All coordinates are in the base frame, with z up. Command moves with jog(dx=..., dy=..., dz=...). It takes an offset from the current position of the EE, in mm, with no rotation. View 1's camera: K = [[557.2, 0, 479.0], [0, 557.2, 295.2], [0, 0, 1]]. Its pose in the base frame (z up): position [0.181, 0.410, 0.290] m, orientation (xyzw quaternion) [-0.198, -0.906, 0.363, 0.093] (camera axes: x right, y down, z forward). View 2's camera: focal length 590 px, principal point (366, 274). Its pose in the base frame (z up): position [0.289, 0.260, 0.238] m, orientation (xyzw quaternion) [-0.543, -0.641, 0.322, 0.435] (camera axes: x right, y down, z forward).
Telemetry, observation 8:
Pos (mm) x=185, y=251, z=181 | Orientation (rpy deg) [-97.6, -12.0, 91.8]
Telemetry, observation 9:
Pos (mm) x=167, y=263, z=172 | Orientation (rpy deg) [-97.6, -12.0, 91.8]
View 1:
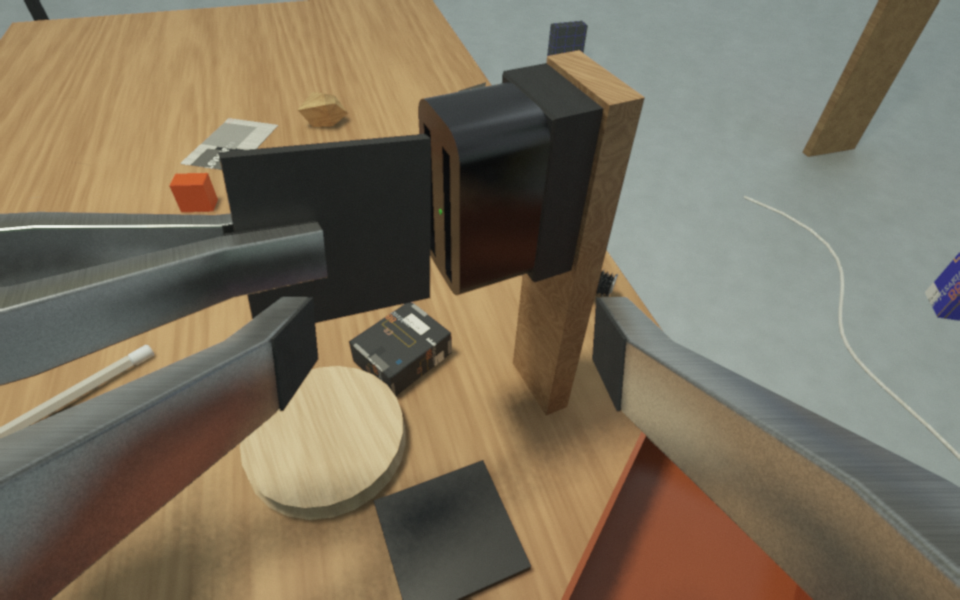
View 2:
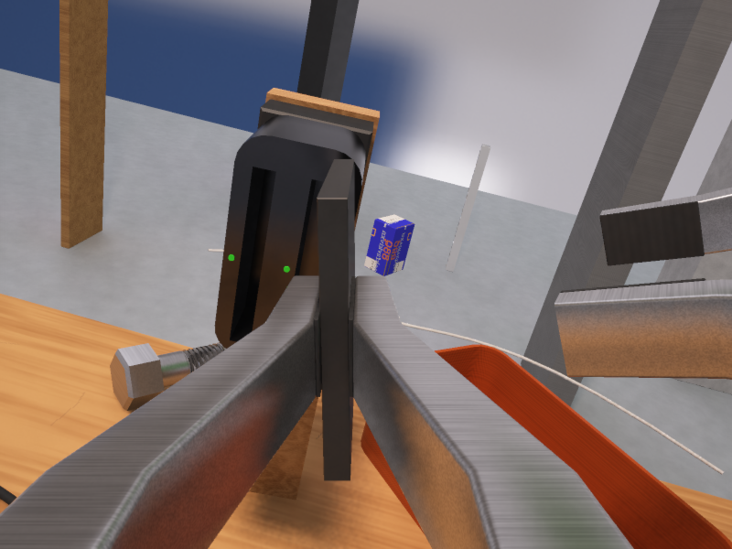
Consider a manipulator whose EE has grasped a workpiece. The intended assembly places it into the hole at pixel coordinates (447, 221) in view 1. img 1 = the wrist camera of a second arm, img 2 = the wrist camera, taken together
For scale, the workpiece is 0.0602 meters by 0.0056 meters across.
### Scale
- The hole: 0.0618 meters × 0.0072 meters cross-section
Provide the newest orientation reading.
[-97.6, -12.0, 91.8]
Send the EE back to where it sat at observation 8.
jog(dx=18, dy=-12, dz=9)
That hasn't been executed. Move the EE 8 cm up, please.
jog(dx=0, dy=0, dz=80)
